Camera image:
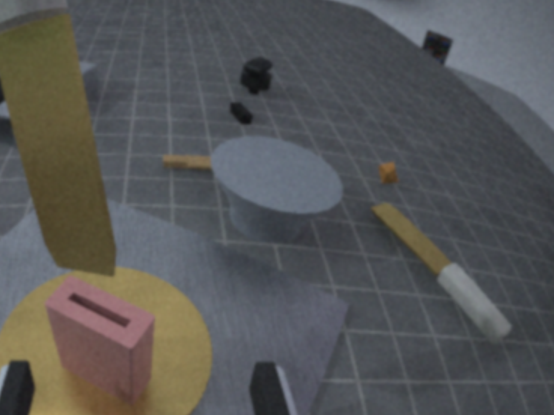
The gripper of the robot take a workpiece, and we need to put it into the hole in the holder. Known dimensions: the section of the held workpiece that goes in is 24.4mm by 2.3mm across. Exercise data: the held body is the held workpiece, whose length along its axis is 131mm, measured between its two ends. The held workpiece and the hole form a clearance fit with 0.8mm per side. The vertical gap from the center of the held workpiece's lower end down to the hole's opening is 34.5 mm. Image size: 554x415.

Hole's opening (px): (98, 309)
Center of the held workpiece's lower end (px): (84, 270)
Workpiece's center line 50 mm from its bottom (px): (43, 99)
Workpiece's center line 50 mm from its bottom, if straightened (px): (67, 112)

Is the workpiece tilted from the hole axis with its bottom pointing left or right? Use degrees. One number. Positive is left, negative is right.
-6.6

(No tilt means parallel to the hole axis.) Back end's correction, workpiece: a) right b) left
a

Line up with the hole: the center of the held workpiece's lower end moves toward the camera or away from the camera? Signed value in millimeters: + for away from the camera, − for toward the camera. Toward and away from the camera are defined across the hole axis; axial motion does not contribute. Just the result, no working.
12.6

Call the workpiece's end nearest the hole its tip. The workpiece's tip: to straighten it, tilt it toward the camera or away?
Away, by 18.1°.
